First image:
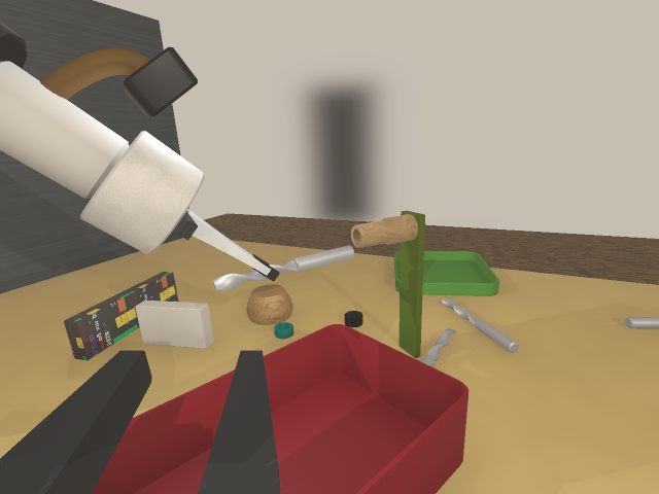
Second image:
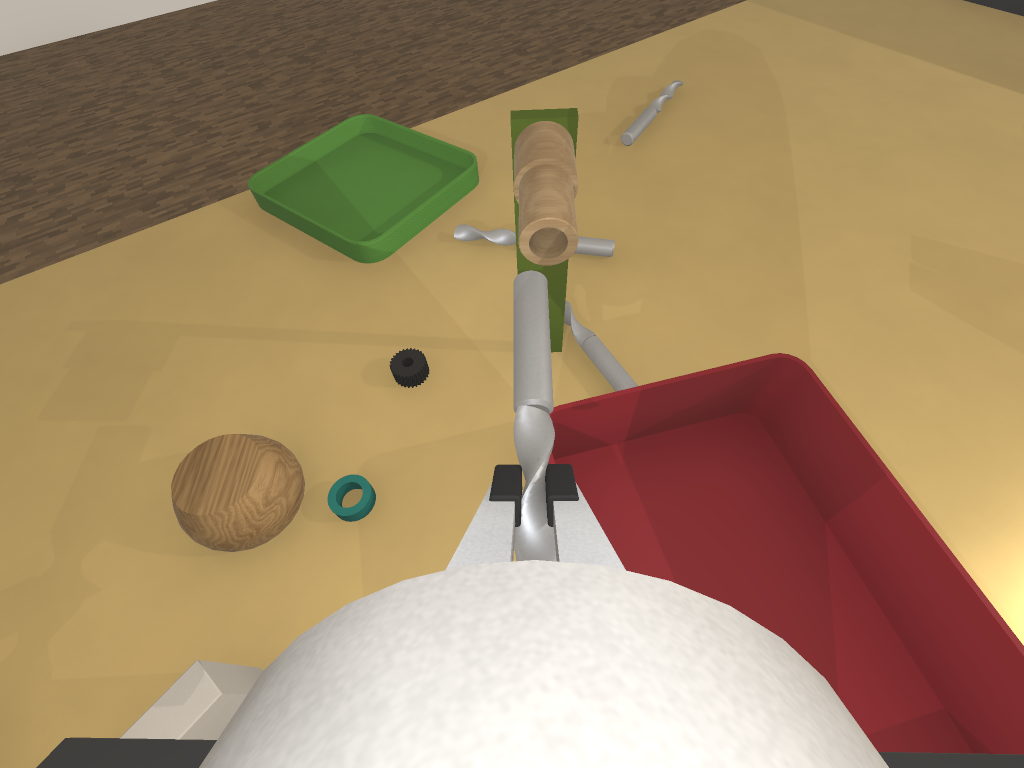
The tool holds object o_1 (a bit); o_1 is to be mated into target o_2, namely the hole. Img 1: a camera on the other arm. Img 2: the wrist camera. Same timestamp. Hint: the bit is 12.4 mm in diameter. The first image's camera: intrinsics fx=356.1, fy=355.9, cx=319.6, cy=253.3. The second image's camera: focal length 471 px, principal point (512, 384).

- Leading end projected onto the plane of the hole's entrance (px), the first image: (353, 251)
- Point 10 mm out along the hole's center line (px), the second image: (549, 263)
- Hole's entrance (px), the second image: (548, 243)
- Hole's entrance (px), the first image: (356, 236)
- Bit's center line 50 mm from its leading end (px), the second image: (533, 397)
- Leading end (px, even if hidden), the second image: (530, 280)

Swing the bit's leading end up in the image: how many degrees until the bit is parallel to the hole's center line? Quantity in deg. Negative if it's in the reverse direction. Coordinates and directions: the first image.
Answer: -2
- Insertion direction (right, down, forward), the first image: [0.90, -0.17, 0.40]

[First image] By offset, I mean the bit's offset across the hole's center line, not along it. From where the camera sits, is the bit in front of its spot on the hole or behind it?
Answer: behind

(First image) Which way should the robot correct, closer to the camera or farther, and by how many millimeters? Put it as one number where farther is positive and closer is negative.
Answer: -11 mm

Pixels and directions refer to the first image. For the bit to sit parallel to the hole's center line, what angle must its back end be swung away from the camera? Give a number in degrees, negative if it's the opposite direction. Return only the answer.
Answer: 0
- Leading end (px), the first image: (351, 251)
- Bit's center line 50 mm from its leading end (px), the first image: (301, 264)
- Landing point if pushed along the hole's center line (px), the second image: (530, 276)

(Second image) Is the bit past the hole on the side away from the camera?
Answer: Yes

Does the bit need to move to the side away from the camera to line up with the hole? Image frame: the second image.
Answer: No
